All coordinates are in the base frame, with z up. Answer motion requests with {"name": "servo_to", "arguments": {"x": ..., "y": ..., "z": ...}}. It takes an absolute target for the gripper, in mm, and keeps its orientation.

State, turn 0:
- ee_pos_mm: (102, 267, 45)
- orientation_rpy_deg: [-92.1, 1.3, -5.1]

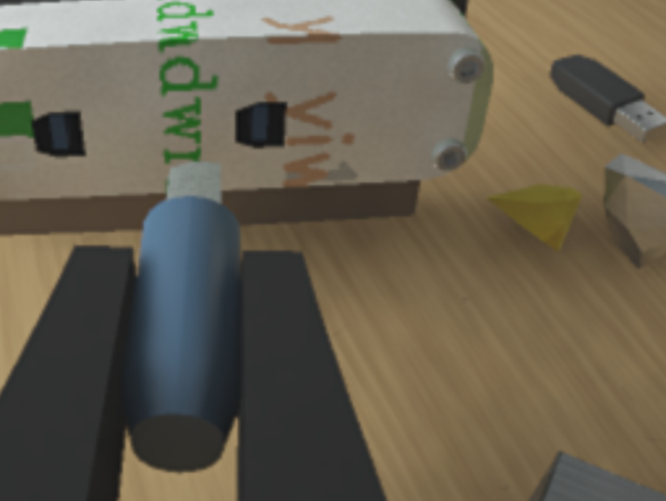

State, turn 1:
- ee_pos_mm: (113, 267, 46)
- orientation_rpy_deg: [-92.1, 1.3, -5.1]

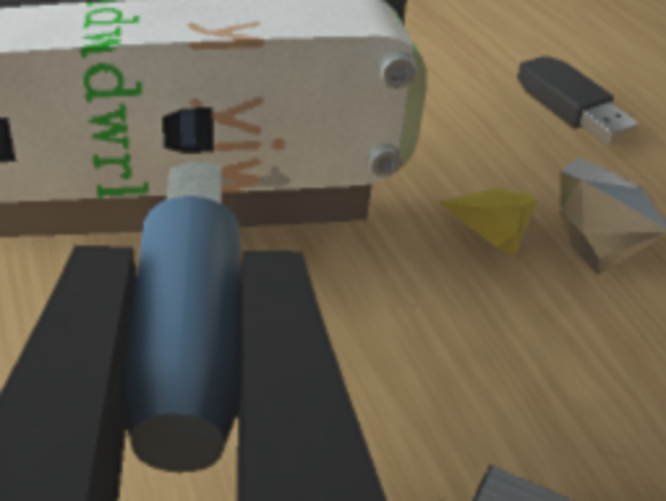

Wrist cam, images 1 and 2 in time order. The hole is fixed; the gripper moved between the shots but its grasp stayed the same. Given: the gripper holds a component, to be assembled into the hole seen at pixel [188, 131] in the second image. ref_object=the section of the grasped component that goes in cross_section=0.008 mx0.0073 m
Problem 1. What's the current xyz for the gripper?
(113, 267, 46)
